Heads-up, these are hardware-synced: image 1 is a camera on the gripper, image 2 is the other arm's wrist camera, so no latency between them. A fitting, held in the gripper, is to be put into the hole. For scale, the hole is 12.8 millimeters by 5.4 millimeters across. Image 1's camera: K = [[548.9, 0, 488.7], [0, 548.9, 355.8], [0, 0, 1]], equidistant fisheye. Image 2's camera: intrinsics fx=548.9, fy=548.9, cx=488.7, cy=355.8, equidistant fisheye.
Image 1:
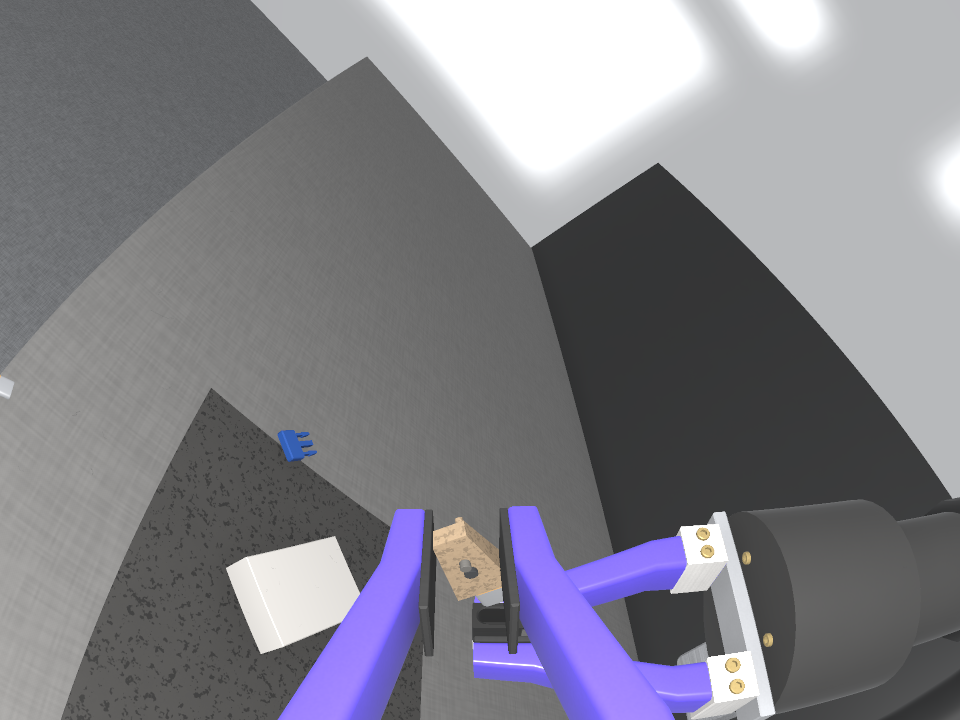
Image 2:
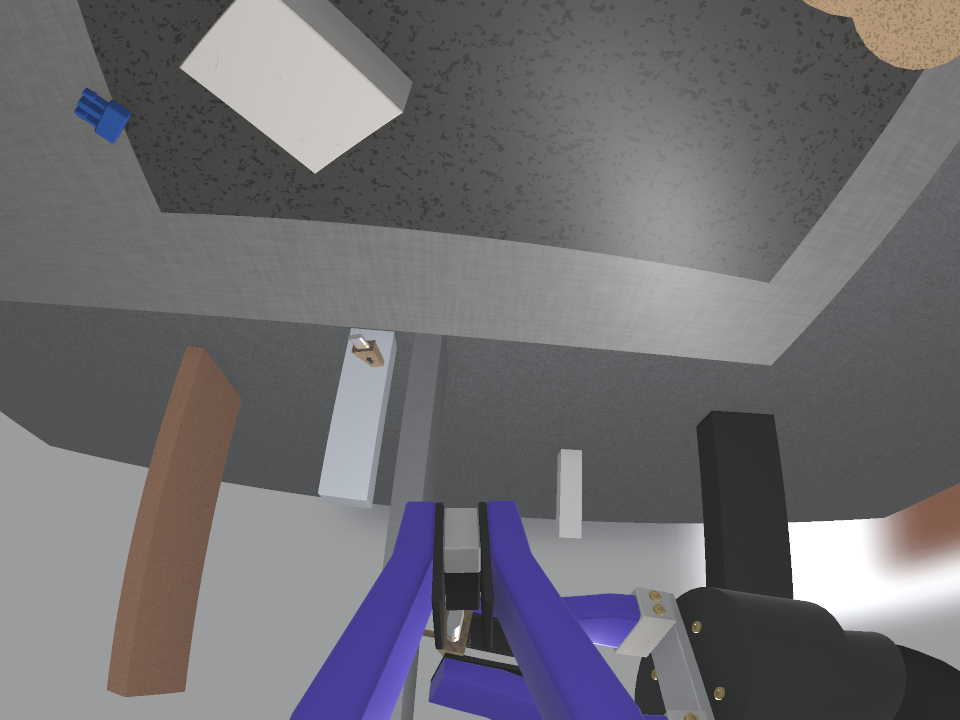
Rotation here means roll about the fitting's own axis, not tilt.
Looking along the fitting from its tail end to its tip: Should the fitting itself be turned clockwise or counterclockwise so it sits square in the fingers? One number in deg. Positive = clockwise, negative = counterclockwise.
7
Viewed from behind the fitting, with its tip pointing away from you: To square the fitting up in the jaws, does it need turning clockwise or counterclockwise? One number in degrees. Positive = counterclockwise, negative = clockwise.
-7
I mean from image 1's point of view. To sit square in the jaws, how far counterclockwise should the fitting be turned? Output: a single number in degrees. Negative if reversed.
-7
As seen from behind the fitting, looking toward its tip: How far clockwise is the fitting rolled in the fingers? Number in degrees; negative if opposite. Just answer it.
-7
